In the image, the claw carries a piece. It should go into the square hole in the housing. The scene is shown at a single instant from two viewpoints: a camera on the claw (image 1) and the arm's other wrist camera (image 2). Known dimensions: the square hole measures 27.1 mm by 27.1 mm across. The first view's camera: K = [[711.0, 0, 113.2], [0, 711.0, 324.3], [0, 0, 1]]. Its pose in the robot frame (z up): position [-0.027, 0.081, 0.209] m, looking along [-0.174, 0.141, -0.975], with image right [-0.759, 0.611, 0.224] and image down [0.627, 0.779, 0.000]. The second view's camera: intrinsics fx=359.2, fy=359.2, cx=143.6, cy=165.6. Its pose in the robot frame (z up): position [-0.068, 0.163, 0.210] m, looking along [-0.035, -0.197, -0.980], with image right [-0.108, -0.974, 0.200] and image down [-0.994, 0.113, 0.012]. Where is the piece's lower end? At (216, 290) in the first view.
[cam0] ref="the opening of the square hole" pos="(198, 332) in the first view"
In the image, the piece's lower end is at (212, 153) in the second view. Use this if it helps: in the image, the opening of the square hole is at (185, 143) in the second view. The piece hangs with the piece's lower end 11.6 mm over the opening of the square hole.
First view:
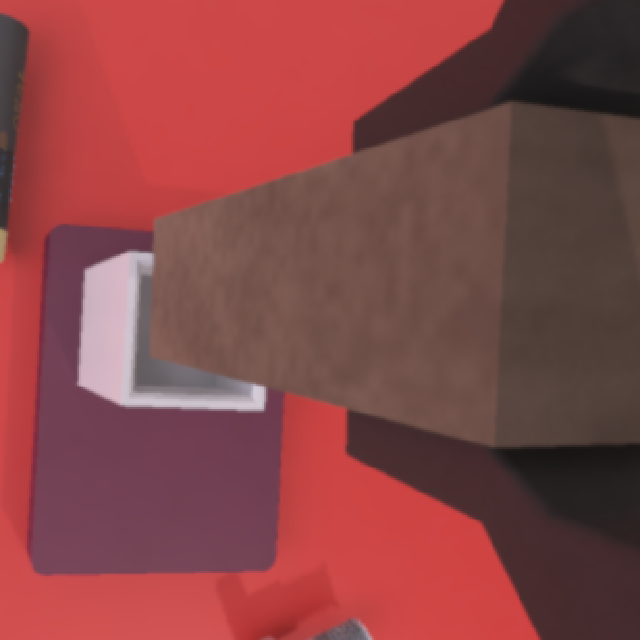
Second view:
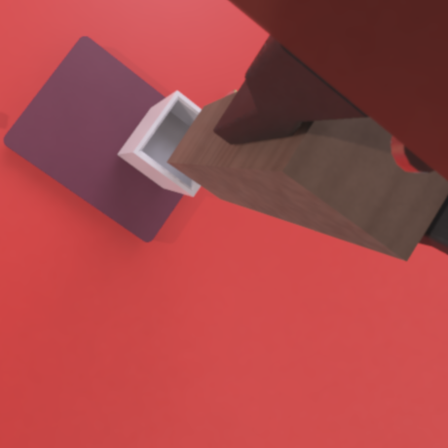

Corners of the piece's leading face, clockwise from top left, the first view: (154, 218), (279, 227), (274, 358), (149, 356)
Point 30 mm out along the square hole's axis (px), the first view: (257, 334)
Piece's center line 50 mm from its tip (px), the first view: (369, 287)
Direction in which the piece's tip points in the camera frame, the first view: [-0.26, -0.04, 0.96]
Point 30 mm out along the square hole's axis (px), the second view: (212, 139)
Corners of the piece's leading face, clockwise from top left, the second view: (203, 106), (256, 144), (220, 199), (166, 162)
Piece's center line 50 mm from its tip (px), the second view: (276, 151)
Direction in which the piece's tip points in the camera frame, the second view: [-0.15, -0.03, 0.99]
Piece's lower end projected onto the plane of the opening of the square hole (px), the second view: (201, 153)
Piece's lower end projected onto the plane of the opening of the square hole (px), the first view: (196, 293)
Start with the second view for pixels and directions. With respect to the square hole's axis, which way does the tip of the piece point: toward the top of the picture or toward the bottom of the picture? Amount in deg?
Up, 1 degree
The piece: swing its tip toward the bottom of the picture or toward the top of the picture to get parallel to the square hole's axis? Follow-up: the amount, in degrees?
Down, 1 degree
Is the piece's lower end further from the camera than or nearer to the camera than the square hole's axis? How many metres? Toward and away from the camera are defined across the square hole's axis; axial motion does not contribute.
Further, 0.007 m
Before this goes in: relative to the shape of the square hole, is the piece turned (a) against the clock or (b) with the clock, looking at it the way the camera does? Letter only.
a
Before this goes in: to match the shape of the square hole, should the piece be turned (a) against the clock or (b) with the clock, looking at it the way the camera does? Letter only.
b
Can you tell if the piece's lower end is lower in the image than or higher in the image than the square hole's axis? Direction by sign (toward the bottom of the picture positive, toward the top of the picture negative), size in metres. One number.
+0.005
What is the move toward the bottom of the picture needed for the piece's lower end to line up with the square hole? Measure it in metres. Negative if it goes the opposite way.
-0.005
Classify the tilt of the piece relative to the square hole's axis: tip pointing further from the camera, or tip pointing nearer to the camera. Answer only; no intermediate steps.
Further
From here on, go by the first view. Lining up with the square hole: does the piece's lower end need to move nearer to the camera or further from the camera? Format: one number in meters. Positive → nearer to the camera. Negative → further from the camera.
0.000
